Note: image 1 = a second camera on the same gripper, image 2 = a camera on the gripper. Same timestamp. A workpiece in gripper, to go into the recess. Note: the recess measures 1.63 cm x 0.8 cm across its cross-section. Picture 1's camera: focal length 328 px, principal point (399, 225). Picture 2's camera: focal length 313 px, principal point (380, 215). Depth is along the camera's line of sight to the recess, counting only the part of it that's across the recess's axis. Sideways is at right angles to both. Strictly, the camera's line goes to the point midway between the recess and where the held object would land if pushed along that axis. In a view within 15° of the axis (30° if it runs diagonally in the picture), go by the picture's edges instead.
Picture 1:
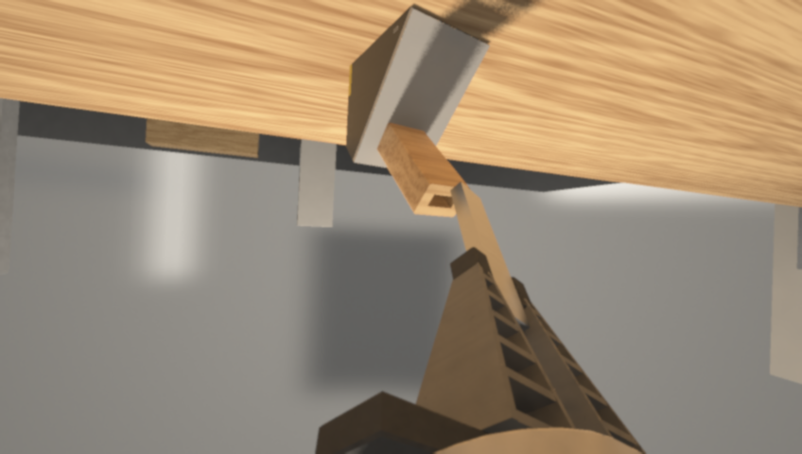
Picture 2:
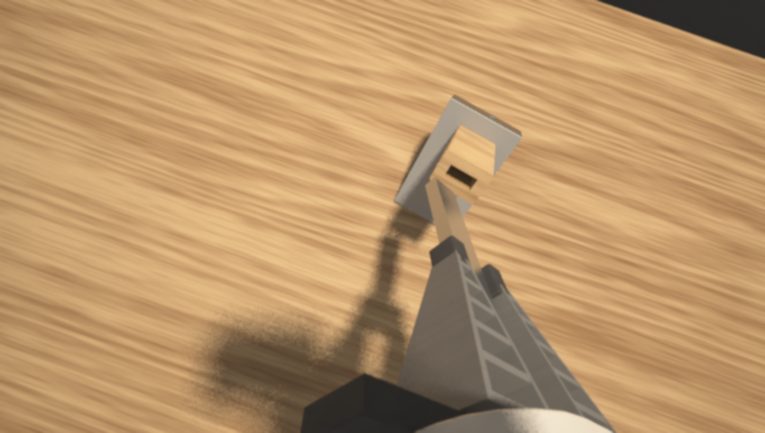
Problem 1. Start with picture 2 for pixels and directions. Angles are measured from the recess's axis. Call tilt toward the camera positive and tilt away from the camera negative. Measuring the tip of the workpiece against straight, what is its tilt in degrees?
+5°
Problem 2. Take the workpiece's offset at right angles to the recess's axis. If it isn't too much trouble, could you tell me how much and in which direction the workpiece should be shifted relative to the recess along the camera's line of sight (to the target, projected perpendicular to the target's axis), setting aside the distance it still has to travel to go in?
8.0 mm toward the camera
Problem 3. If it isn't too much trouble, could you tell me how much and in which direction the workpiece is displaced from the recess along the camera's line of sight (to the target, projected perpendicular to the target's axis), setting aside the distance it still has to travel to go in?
8.0 mm away from the camera
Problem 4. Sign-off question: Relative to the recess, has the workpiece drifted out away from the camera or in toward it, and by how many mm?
Out away from the camera, 8.0 mm
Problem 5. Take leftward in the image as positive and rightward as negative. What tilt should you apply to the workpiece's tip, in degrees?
-21°
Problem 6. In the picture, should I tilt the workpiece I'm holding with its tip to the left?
No
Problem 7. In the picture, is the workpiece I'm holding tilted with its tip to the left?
Yes
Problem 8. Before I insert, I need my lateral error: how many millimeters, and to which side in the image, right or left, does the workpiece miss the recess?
8.5 mm, left
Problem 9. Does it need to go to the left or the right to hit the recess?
right
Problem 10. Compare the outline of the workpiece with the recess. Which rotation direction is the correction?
Counterclockwise
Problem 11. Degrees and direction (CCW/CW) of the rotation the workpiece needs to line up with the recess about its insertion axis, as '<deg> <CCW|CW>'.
19 CCW
